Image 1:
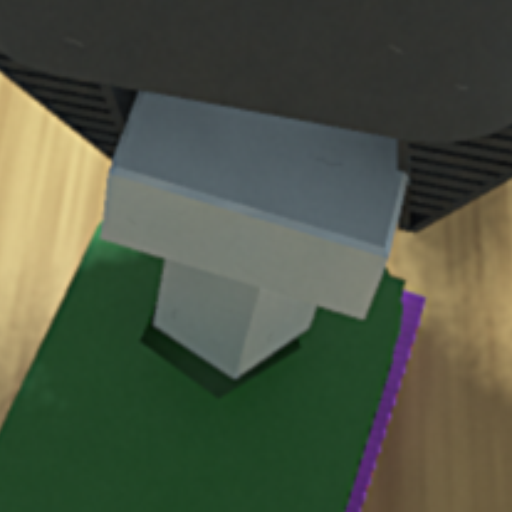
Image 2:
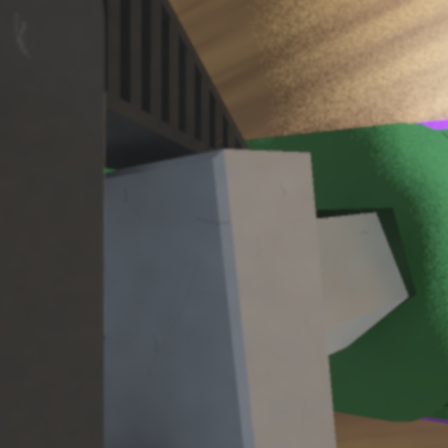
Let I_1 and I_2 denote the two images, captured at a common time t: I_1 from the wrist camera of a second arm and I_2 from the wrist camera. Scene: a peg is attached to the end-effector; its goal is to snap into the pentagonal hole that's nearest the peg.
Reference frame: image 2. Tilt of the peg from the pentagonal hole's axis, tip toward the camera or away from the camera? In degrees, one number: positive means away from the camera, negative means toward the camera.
0

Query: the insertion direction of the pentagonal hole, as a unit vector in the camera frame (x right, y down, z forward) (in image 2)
[0.60, -0.07, 0.79]

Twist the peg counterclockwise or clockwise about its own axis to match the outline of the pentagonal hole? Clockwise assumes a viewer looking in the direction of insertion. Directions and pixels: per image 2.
Clockwise

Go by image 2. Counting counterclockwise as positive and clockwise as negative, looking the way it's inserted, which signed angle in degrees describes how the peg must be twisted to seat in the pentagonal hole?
-4°

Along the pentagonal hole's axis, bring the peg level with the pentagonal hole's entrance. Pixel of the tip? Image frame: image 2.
(353, 274)

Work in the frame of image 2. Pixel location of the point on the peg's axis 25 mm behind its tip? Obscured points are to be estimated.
(284, 290)

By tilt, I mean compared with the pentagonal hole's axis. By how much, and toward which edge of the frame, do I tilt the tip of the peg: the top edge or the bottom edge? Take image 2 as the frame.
5° toward the bottom edge

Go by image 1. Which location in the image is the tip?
(229, 305)

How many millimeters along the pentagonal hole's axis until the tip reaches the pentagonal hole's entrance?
5.4 mm

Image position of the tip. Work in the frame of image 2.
(343, 275)

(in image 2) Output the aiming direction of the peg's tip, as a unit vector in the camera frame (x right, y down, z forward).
[0.60, -0.17, 0.78]

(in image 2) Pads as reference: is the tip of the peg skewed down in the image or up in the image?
Up

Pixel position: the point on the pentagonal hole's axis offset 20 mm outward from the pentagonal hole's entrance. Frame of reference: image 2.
(306, 270)

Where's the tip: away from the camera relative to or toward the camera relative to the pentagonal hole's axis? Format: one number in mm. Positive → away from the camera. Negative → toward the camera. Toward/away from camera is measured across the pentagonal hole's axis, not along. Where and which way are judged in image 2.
-0.9

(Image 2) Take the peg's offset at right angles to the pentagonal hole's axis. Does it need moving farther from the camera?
Yes.

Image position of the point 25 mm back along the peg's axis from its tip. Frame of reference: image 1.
(246, 243)

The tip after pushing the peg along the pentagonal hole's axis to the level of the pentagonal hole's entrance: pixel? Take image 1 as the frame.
(229, 319)

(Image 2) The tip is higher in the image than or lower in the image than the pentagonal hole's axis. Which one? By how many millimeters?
1.4 mm lower

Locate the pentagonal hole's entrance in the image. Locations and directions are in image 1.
(221, 321)

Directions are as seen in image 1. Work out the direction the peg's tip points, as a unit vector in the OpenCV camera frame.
[-0.11, 0.61, 0.78]

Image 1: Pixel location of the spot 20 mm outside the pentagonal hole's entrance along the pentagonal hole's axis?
(223, 270)

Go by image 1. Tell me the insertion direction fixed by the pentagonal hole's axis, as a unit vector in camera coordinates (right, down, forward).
[-0.02, 0.64, 0.77]

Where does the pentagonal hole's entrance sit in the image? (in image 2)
(350, 268)
